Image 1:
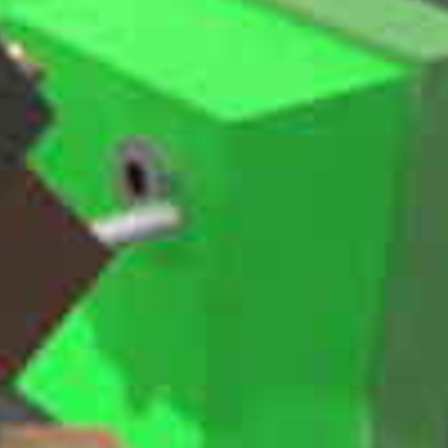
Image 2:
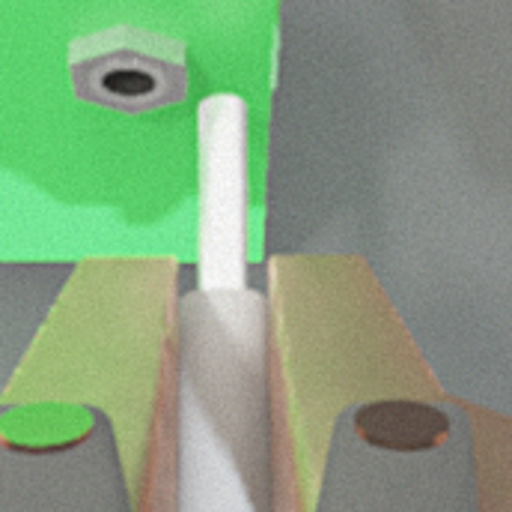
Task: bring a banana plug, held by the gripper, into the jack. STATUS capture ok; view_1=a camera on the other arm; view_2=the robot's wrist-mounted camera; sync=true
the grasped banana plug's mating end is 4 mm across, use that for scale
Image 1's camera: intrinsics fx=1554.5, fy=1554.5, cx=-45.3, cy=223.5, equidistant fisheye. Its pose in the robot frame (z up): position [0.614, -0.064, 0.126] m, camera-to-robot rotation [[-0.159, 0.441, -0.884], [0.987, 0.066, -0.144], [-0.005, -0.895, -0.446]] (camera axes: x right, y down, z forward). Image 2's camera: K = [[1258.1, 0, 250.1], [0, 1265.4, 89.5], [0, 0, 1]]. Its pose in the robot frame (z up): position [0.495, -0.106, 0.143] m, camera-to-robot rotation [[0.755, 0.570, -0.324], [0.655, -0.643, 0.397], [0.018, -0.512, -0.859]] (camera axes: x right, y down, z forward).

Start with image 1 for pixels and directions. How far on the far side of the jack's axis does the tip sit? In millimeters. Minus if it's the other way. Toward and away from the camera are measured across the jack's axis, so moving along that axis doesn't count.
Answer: -6.3

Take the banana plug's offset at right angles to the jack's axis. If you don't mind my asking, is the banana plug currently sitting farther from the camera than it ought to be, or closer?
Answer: closer
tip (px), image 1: (172, 216)
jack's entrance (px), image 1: (136, 179)
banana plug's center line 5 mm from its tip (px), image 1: (136, 228)
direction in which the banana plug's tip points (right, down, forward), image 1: [0.84, -0.25, 0.47]
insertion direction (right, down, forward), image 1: [0.85, -0.24, 0.47]
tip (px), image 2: (223, 102)
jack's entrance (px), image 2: (128, 82)
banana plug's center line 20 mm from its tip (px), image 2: (223, 328)
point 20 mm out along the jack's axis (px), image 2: (115, 307)
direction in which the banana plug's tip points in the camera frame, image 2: [-0.01, -0.86, 0.50]
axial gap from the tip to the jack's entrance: 1.2 mm
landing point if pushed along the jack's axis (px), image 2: (223, 90)
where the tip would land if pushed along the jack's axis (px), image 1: (180, 214)

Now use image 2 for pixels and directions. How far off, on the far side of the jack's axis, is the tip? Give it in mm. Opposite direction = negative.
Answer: 0.7
